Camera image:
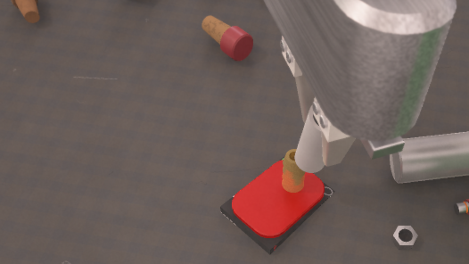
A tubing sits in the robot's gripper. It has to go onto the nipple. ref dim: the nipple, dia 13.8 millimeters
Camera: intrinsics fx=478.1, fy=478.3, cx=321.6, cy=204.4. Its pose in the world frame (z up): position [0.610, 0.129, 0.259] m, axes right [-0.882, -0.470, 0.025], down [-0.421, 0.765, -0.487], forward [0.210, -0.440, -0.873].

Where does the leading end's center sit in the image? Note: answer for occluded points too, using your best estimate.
(310, 158)
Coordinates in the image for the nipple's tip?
(295, 156)
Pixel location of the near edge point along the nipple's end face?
(294, 163)
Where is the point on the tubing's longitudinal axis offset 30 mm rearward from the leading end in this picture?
(319, 134)
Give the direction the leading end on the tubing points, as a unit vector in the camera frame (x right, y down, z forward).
[-0.19, 0.31, 0.93]
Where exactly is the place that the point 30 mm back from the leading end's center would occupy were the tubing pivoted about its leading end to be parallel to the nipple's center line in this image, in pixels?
(314, 121)
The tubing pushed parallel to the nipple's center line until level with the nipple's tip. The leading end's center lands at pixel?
(310, 161)
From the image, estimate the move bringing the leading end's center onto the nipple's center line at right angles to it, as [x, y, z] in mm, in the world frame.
[9.1, 1.3, 0.3]
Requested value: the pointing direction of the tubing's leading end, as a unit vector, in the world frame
[0.23, -0.09, -0.97]
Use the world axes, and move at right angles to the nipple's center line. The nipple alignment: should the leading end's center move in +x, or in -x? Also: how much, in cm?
+x, 0.91 cm
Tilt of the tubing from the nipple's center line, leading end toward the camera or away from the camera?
away
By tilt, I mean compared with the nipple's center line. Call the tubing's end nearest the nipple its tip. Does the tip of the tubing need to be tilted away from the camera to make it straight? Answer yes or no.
no
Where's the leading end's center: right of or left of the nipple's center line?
right
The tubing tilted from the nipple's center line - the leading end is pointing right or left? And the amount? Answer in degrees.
left, 6 deg
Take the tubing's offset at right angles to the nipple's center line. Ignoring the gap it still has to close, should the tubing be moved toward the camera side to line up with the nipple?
No
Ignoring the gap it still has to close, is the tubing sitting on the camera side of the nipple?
Yes
